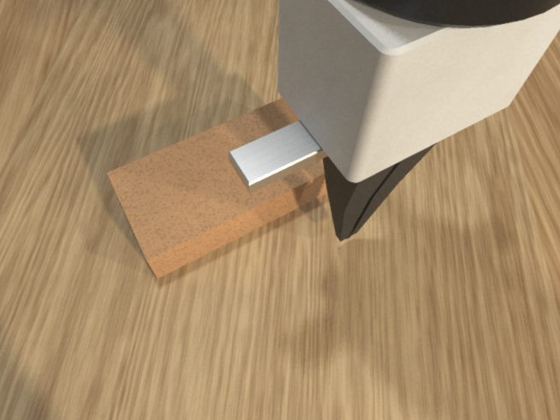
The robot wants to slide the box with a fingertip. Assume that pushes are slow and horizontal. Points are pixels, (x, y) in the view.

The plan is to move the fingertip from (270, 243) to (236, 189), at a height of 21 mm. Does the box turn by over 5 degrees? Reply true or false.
false
